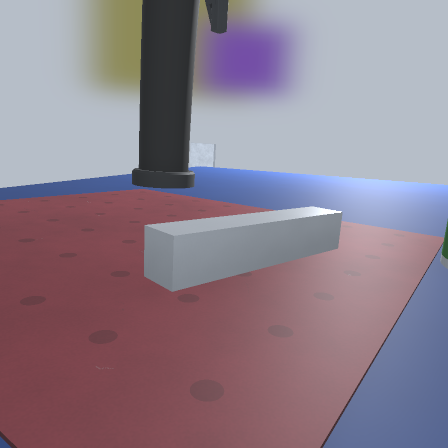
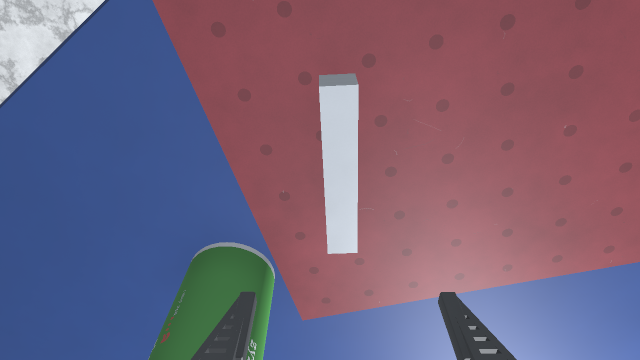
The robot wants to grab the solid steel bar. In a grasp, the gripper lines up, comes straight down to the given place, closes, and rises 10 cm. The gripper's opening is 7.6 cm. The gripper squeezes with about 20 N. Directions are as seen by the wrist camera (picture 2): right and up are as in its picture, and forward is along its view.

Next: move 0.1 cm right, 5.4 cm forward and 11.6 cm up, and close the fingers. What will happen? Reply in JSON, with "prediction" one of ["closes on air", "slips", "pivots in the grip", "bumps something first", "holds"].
{"prediction": "closes on air"}
